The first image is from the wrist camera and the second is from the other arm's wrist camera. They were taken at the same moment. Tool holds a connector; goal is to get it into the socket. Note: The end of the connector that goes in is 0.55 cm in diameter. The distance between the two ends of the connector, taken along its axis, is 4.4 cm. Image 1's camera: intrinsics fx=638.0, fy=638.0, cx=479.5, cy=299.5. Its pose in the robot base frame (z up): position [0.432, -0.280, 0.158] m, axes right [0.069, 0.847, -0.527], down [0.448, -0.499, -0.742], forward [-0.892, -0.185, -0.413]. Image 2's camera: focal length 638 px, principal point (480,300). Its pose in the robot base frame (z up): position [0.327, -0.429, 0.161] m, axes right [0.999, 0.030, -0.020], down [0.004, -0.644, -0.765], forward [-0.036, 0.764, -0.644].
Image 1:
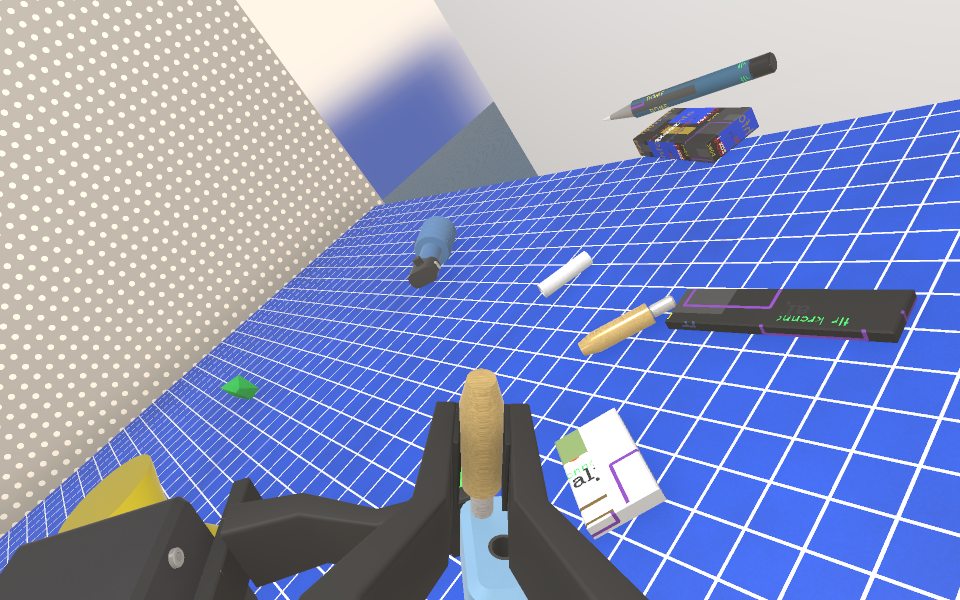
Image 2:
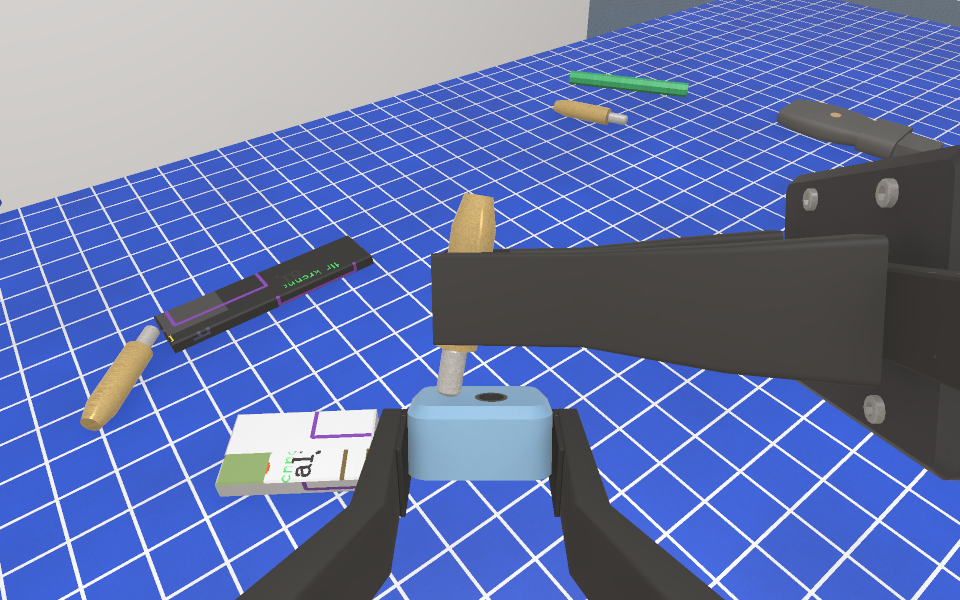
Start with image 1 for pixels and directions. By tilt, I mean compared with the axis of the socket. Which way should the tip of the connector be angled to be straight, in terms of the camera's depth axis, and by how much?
Toward the camera, 9°

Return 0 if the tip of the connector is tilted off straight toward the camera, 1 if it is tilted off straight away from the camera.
1

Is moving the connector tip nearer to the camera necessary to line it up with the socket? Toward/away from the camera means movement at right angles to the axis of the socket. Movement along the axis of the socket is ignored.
Yes

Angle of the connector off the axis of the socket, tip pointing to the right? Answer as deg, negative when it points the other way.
1

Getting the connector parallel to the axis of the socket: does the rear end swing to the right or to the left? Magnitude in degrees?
1° right

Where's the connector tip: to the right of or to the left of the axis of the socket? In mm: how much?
5.6 mm left

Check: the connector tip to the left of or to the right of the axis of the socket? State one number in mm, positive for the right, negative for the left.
-5.6
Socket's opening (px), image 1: (504,547)
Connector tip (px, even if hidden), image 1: (482,511)
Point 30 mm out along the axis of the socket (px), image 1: (509,445)
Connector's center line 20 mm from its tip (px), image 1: (481,456)
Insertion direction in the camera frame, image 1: [-0.02, 0.89, 0.45]
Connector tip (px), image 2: (448,393)
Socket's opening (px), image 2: (491,397)
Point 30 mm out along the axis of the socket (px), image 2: (491,266)
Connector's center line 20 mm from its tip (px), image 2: (461,306)
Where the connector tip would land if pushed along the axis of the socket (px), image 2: (448,402)
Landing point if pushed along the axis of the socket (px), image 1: (481,517)
